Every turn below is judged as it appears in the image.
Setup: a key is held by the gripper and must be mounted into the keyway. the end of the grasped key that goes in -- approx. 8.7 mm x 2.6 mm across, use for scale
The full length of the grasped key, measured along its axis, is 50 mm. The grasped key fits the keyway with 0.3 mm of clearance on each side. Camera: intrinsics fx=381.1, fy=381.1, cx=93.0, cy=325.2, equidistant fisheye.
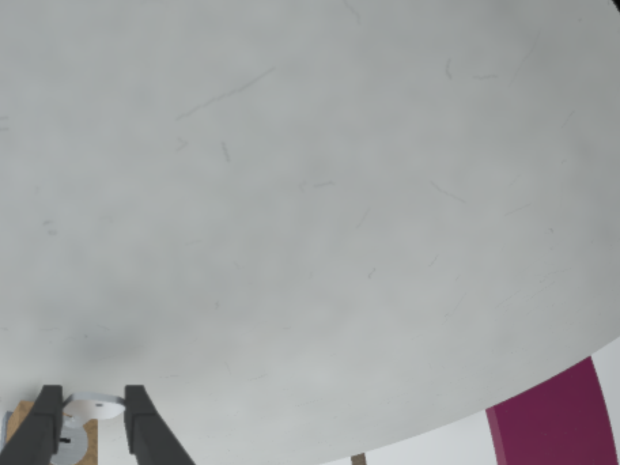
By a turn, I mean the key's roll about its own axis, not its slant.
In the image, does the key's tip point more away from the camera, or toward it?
Away
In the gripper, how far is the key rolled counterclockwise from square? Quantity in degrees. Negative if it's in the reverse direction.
-2
